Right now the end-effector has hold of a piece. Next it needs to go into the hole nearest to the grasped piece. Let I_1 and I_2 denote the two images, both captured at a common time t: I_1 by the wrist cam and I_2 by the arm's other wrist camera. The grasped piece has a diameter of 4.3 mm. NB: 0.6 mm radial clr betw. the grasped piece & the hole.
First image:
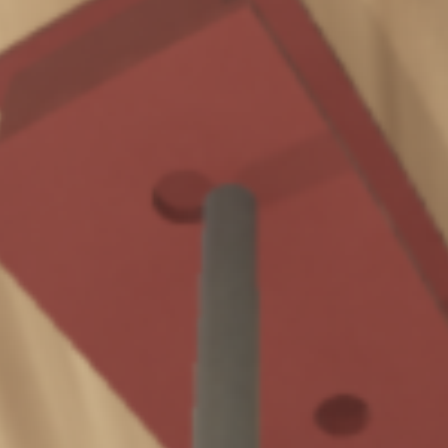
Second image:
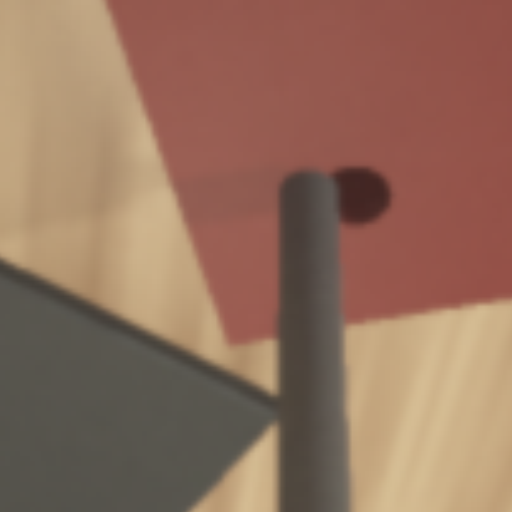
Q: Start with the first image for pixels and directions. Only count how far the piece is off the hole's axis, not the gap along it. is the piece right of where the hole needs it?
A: yes

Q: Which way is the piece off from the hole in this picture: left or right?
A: right
